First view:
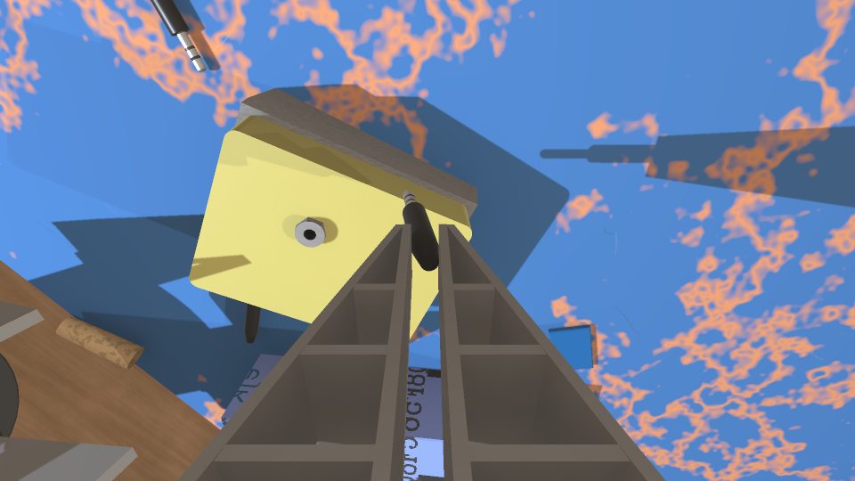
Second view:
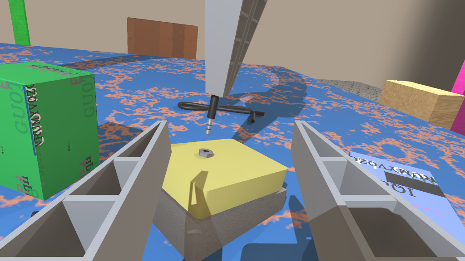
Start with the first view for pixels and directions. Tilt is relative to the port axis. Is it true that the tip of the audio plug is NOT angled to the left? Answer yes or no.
no
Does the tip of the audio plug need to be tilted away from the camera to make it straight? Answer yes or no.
no
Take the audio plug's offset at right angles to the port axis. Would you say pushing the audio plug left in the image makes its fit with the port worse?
No
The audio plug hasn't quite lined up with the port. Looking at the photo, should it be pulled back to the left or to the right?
It should be pulled back to the left.
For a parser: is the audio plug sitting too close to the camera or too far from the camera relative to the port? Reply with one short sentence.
It is too close to the camera.
